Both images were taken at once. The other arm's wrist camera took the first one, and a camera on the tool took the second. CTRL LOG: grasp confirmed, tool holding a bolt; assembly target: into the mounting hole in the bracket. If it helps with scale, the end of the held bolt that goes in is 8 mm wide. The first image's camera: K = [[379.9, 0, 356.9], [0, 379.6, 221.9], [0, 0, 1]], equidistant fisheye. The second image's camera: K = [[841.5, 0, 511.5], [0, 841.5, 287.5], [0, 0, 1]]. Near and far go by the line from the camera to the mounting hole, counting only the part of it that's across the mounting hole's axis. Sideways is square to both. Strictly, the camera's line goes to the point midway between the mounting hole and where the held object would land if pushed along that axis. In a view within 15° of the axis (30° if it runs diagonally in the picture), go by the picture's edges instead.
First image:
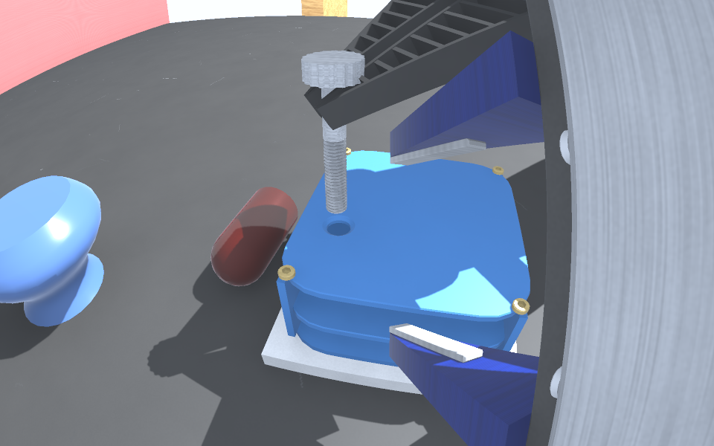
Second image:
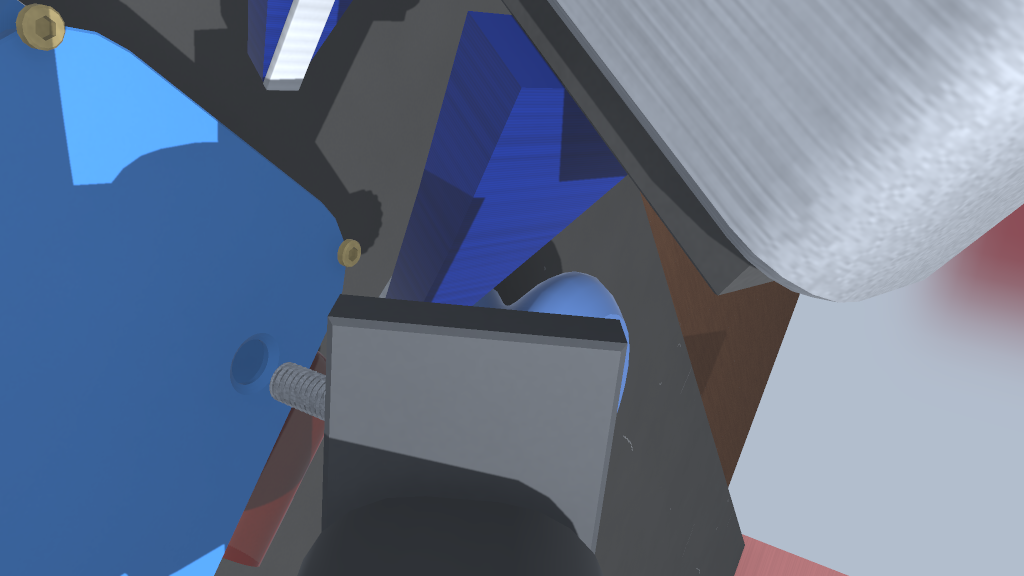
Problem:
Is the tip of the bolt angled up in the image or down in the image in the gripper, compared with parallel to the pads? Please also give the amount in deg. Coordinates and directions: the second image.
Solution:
0.0 degrees
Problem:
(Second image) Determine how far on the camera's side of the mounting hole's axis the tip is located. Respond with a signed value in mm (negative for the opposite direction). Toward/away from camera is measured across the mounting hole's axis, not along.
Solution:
-1
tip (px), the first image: (336, 207)
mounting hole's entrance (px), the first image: (338, 225)
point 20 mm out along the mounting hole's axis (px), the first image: (337, 181)
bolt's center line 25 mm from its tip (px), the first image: (334, 148)
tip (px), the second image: (283, 380)
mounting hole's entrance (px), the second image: (255, 364)
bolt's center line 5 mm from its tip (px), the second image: (302, 388)
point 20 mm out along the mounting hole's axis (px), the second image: (332, 395)
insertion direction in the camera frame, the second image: [-0.85, -0.25, 0.46]
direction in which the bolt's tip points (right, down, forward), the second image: [-0.85, -0.25, 0.46]
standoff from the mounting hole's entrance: 7 mm
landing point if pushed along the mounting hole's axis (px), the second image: (256, 369)
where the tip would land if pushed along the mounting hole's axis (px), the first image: (337, 223)
